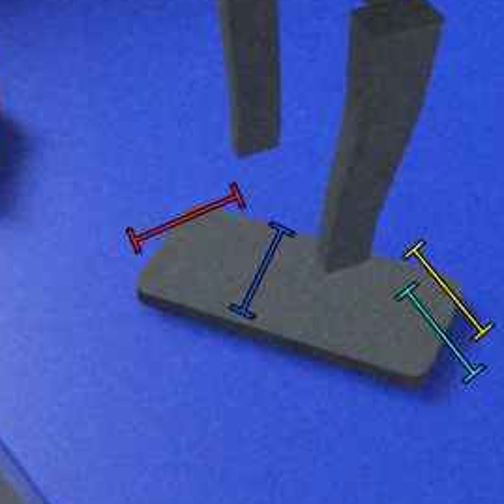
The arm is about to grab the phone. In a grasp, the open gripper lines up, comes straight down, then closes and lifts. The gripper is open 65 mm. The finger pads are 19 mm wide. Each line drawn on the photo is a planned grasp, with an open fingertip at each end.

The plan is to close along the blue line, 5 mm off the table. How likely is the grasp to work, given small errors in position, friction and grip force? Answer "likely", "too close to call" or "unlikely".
unlikely
